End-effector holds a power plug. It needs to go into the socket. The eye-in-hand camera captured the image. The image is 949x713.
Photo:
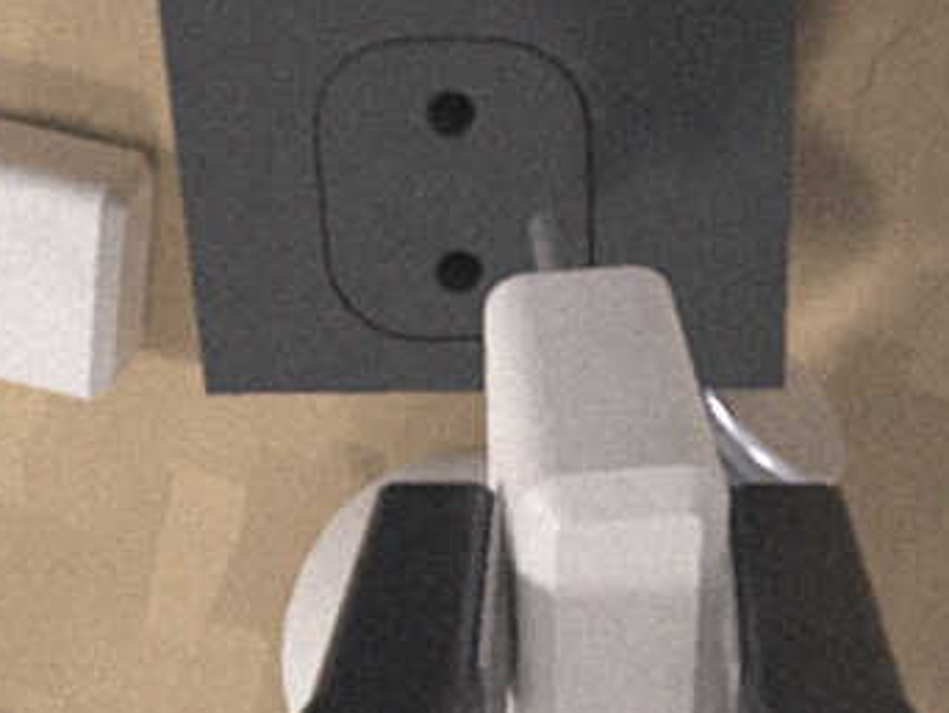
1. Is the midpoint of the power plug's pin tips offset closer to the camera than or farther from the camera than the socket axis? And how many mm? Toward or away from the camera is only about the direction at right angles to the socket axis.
0.6 mm farther
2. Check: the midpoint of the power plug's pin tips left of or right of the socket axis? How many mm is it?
11.1 mm right
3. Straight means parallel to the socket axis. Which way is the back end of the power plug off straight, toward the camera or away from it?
Away from the camera, by 5°.
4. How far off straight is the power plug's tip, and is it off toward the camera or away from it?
5°, toward the camera
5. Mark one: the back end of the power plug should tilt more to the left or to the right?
left
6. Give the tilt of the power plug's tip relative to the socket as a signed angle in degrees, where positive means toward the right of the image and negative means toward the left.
-9°
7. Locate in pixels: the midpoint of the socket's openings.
(456, 195)
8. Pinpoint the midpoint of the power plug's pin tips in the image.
(552, 305)
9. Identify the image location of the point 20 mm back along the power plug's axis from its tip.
(579, 436)
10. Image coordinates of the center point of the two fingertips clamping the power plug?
(610, 586)
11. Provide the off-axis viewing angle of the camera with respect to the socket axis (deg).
27
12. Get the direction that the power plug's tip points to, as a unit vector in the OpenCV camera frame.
[-0.16, -0.52, 0.84]
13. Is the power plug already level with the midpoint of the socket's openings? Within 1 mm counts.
no
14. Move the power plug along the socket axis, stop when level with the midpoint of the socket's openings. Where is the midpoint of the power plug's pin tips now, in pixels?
(558, 211)
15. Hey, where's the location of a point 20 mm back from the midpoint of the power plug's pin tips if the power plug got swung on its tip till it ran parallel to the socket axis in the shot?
(545, 419)
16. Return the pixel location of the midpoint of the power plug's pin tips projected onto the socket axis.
(440, 287)
